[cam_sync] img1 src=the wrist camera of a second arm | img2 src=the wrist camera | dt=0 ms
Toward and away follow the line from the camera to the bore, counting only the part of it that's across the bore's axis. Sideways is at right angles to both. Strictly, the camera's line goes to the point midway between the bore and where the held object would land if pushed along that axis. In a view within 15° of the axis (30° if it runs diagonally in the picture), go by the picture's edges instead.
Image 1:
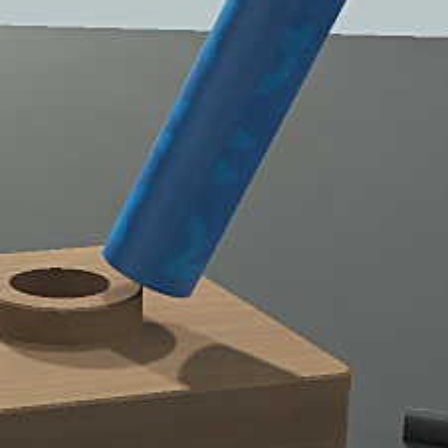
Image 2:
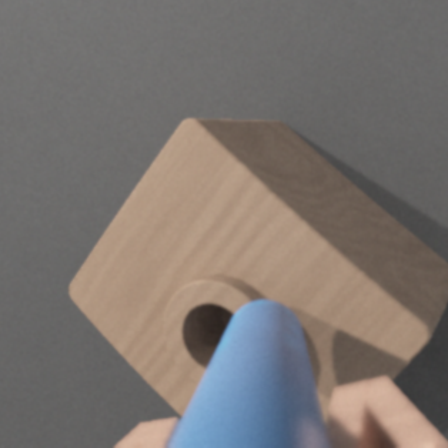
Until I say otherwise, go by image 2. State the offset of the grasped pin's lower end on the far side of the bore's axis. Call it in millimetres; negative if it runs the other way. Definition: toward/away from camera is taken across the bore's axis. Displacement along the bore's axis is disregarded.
-11.4
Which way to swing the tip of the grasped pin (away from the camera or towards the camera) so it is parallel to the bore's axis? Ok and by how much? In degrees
towards, 23°
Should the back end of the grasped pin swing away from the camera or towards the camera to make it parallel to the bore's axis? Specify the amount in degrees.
away, 23°
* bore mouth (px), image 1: (59, 282)
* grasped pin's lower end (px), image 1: (146, 272)
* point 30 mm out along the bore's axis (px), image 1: (61, 72)
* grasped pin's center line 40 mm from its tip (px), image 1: (283, 3)
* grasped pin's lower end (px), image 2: (265, 335)
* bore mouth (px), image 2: (214, 338)
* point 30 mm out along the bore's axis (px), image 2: (126, 392)
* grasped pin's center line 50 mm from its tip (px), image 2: (257, 412)
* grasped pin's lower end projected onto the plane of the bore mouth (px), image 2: (271, 331)
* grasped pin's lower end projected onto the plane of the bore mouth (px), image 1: (146, 291)
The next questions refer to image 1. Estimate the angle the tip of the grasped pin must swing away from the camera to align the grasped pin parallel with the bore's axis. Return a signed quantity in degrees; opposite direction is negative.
-3
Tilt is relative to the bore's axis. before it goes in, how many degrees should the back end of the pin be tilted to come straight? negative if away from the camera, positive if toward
-3°
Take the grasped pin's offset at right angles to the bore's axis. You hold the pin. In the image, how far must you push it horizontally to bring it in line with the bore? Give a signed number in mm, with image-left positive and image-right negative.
+12.0 mm
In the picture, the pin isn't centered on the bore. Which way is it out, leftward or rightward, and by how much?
Rightward, 12.0 mm
